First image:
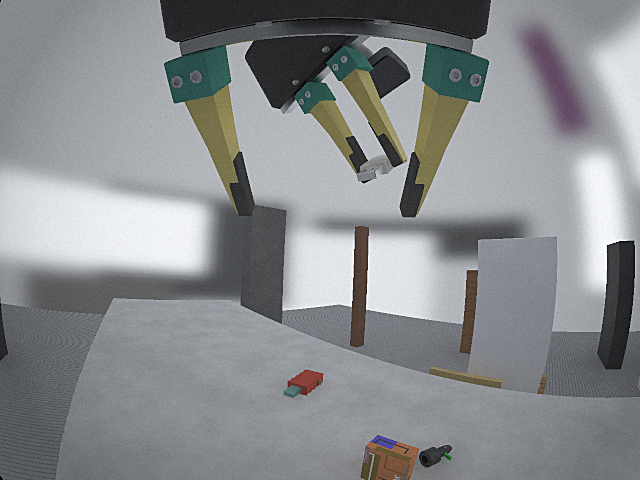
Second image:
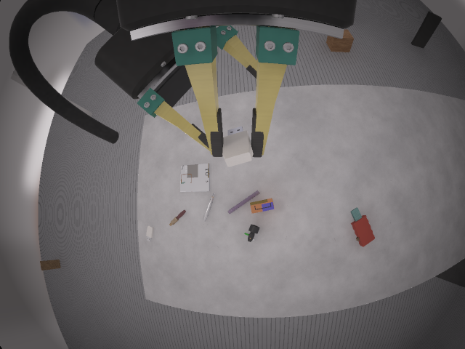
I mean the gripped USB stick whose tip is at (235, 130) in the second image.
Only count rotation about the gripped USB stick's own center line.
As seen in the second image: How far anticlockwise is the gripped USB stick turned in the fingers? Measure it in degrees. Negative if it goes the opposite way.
17.3
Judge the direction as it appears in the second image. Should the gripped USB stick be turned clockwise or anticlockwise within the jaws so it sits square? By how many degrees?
clockwise, 17.3°
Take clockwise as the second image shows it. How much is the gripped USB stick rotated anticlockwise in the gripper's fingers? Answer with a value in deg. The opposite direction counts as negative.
17.3
